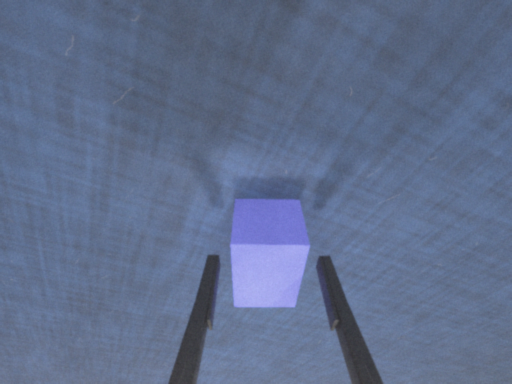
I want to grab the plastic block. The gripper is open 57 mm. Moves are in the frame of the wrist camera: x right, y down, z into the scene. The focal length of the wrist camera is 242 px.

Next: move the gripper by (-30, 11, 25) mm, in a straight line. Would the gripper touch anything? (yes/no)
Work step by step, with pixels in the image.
Path of the gripper's tip: (268, 260) to (223, 267)
Height above the table: 35 mm to 22 mm
After 12 mm, a finger hits the plastic block at (303, 267).
Answer: yes

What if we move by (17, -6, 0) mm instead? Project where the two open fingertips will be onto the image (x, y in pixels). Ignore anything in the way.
(248, 250) and (345, 250)

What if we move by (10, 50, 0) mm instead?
(237, 345) and (333, 345)
